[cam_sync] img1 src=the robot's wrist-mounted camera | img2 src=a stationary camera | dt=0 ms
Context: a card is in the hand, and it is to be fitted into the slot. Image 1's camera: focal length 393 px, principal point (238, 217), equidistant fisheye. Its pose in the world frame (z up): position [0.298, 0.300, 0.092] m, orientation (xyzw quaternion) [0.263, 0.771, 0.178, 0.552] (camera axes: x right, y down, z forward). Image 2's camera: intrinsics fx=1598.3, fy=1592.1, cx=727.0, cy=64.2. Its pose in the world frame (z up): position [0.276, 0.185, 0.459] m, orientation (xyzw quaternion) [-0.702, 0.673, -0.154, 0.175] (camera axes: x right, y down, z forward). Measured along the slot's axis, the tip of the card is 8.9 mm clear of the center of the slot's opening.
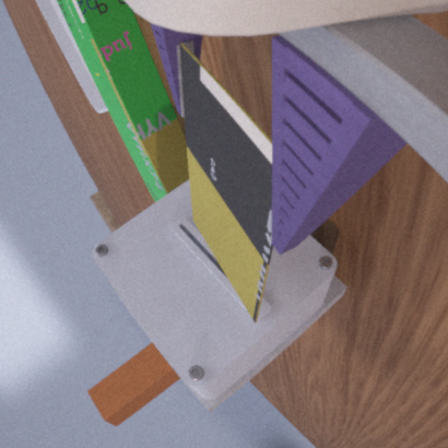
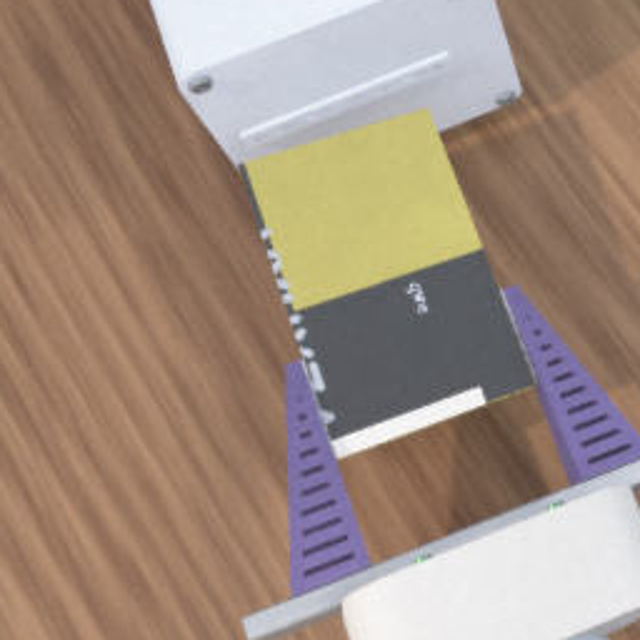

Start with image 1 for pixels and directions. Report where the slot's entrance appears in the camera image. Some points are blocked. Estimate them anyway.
(217, 264)
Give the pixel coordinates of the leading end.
(222, 268)
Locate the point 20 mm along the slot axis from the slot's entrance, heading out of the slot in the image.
(212, 241)
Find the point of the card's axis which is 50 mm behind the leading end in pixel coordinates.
(223, 187)
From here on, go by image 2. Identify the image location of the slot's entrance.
(349, 102)
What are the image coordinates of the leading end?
(334, 135)
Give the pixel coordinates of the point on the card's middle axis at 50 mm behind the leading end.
(393, 297)
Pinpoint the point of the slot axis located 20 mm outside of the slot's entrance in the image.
(372, 161)
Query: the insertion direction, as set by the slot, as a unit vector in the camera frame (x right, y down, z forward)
[-0.41, -0.81, 0.42]
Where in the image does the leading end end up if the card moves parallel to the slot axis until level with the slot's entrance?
(325, 109)
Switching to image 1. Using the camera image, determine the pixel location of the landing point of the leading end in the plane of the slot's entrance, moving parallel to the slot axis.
(224, 277)
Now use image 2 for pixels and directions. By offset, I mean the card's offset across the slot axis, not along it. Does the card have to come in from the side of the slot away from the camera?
No
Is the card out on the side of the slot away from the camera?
No
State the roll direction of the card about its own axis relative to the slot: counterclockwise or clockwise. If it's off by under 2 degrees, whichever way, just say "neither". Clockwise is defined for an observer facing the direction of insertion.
clockwise
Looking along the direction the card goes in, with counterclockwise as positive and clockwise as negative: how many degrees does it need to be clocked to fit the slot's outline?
11.7°
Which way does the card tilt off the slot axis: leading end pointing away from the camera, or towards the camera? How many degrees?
towards, 5.9 degrees
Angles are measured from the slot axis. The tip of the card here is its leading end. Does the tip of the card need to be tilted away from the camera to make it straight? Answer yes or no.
yes
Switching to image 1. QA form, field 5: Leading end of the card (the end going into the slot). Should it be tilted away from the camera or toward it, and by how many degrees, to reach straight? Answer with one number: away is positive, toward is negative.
2.0°
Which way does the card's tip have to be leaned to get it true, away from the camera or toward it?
Away
